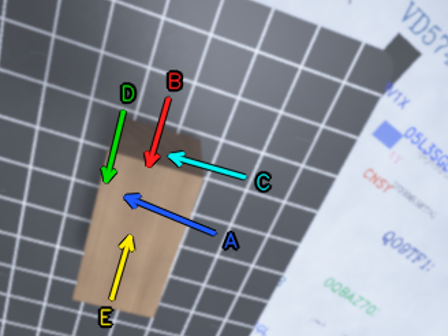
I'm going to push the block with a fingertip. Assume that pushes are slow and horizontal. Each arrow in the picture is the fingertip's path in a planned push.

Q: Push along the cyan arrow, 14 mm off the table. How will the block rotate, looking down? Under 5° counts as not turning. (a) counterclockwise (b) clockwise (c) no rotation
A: a
